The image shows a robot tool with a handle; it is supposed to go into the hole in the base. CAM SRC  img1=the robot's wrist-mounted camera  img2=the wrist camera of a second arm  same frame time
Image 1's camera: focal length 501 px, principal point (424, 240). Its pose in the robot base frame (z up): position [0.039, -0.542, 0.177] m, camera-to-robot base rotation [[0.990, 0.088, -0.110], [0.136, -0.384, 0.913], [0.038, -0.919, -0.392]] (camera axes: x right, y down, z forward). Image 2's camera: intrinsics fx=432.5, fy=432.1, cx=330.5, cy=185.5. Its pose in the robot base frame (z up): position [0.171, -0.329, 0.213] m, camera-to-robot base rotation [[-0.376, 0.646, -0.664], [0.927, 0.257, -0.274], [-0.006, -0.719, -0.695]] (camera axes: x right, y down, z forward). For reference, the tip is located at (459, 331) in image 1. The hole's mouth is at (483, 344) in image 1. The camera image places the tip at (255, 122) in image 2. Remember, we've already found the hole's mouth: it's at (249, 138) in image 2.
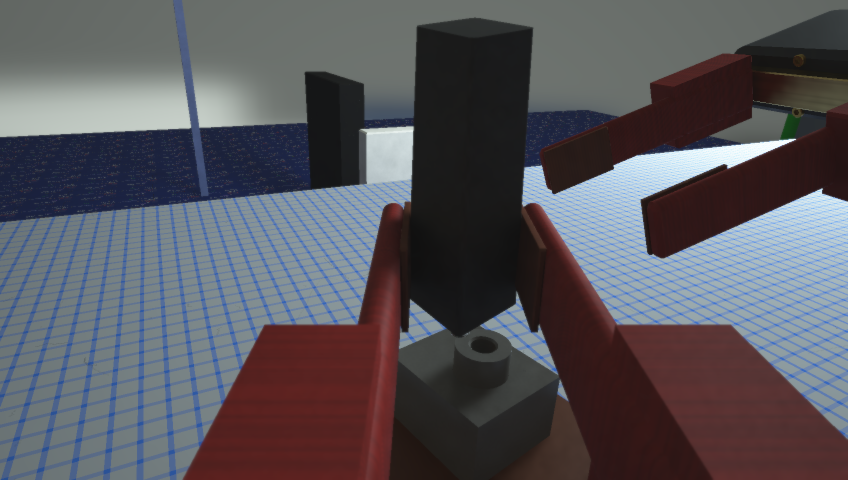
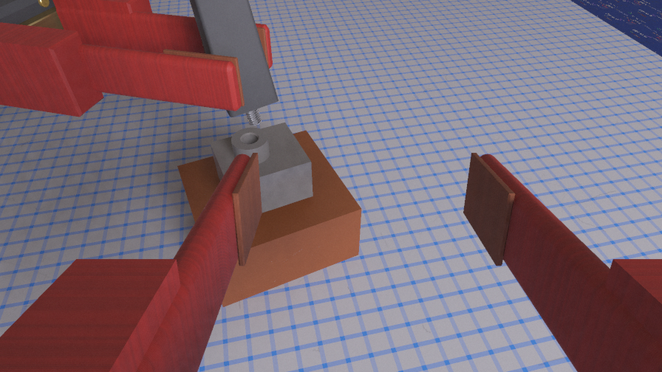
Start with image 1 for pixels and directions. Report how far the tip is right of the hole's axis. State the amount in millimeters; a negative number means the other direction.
-7.0
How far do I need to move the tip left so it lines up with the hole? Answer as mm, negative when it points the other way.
-7.0
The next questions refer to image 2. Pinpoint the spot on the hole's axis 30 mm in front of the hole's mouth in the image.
(239, 78)
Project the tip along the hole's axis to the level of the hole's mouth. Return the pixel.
(256, 129)
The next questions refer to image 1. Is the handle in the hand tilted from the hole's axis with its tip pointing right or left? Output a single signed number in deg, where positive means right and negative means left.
1
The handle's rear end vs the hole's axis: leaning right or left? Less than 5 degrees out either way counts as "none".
none
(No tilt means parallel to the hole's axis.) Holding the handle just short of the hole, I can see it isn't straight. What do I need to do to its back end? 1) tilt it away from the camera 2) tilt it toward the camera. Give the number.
1
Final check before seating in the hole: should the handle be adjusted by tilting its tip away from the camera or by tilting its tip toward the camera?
It should be adjusted by tilting its tip 9° toward the camera.
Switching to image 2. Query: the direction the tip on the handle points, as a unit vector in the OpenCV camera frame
[0.15, 0.76, 0.63]
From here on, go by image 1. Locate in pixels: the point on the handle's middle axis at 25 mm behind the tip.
(463, 257)
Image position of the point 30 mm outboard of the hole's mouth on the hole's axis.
(492, 248)
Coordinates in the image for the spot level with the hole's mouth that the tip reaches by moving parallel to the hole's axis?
(458, 342)
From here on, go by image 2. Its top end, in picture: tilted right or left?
left
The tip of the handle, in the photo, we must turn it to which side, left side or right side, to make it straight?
left
